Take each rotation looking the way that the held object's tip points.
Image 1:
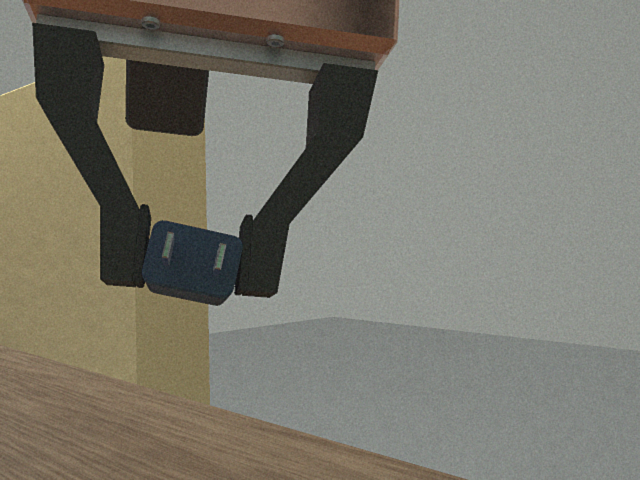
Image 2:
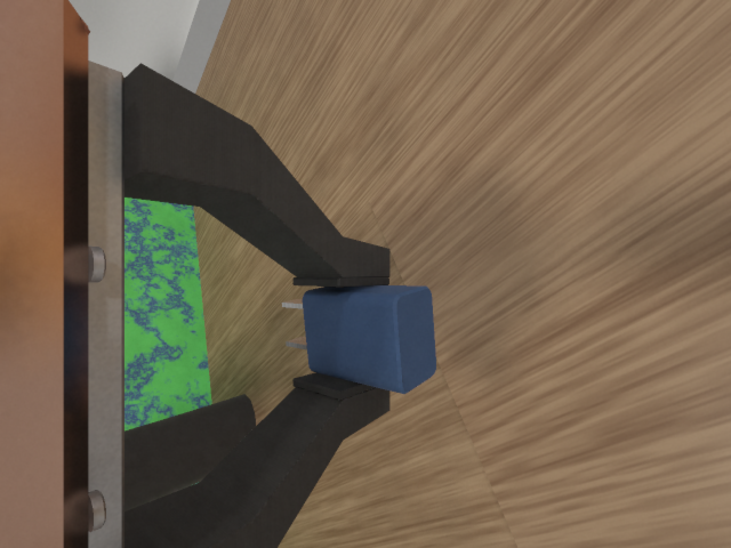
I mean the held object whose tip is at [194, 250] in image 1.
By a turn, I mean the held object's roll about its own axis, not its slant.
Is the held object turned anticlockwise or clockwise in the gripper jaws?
anticlockwise
